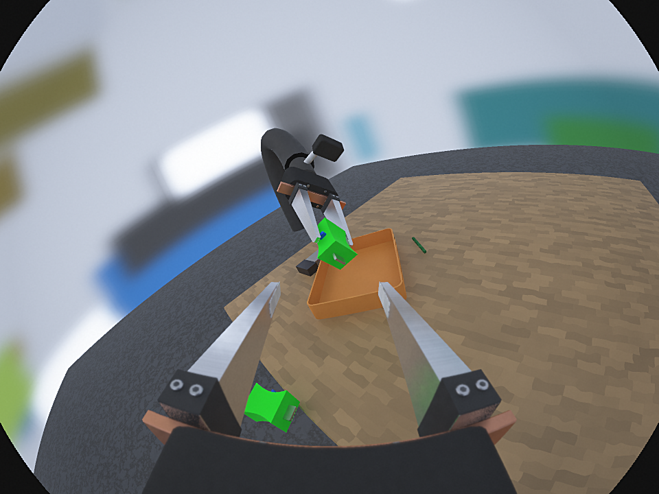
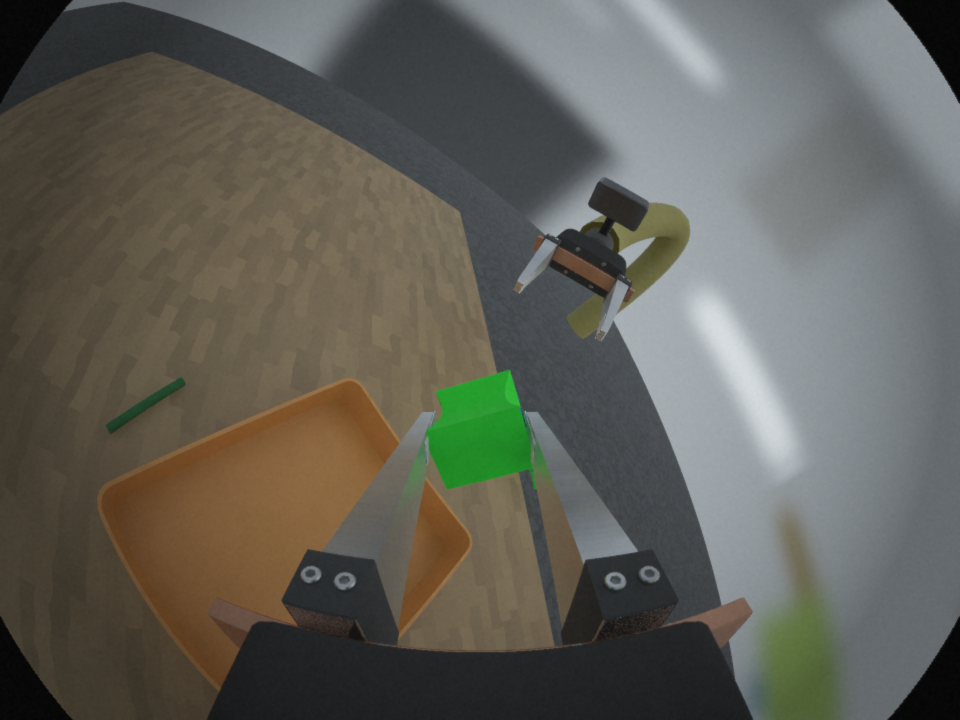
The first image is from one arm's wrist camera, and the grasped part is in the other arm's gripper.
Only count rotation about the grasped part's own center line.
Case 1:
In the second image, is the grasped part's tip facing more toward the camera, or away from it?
Away

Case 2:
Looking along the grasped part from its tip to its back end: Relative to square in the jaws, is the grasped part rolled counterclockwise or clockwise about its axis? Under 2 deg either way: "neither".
Clockwise

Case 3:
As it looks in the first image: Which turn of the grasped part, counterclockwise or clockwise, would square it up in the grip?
Counterclockwise
